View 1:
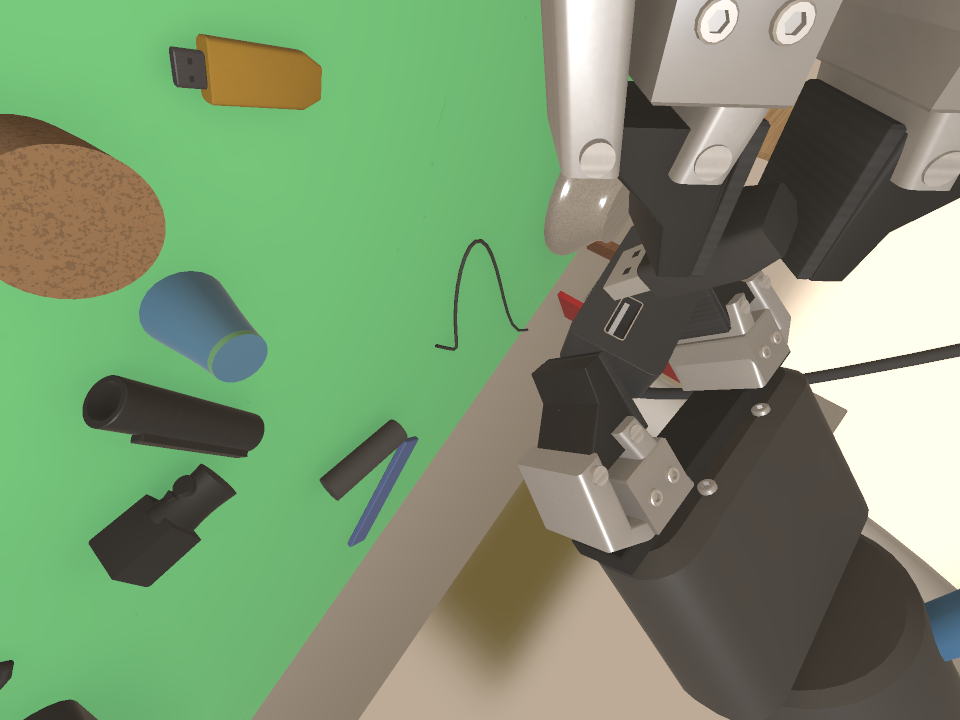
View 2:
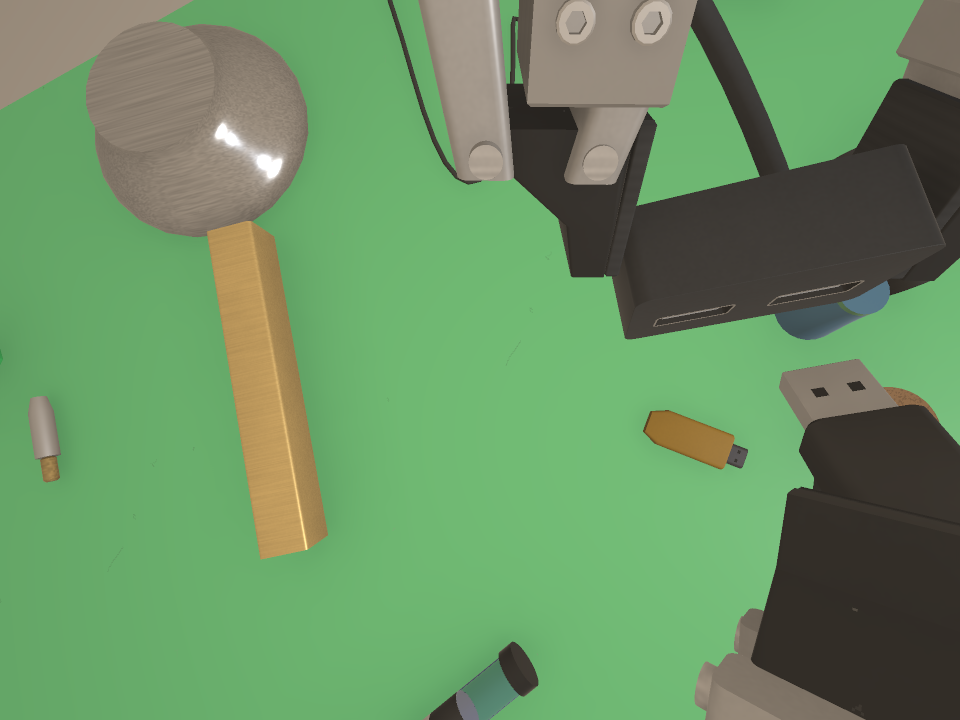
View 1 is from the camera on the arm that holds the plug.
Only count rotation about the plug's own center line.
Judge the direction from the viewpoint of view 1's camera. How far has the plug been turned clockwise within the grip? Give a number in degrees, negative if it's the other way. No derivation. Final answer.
+33
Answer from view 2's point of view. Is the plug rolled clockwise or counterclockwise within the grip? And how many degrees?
Clockwise, 33°
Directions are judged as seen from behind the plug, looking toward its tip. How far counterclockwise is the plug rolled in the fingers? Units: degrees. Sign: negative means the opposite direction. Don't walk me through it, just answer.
-33
